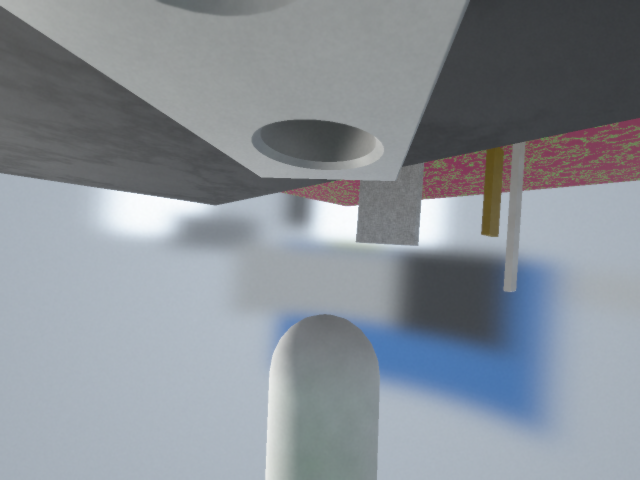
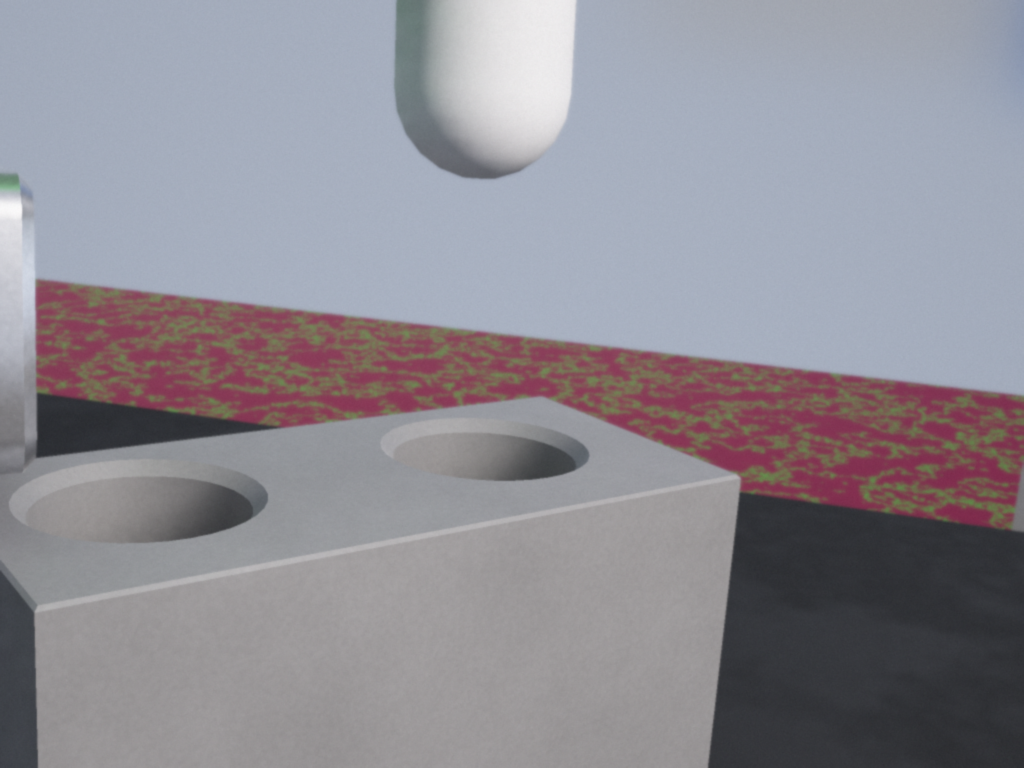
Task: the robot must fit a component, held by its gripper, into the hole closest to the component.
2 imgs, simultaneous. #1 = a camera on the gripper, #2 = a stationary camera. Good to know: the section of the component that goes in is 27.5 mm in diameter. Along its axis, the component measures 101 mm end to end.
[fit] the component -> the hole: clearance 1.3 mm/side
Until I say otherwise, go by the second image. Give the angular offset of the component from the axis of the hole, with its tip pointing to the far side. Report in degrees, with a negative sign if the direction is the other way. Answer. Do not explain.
-2

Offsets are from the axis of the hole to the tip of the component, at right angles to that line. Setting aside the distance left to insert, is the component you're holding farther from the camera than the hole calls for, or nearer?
Farther

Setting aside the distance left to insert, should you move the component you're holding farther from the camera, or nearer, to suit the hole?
Nearer

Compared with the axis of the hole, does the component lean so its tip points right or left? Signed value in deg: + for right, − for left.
1

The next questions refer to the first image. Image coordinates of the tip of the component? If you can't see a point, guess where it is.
(326, 317)

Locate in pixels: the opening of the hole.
(317, 150)

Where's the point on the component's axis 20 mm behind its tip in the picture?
(323, 396)

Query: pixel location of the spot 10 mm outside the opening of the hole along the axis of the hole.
(314, 188)

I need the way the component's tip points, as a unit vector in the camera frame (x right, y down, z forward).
[0.03, -1.00, 0.02]

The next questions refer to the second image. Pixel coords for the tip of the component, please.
(479, 177)

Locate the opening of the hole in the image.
(485, 447)

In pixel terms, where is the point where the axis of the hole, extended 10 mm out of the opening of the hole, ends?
(489, 387)

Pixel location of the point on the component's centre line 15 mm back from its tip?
(483, 80)

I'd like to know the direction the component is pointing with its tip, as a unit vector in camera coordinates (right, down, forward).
[-0.04, 0.98, 0.21]

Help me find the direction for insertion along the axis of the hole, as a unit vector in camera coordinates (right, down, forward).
[-0.07, 0.97, 0.24]

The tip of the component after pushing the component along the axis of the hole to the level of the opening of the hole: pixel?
(463, 438)

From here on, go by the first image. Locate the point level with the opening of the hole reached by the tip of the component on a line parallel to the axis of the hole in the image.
(338, 150)

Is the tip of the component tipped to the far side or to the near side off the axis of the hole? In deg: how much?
0°
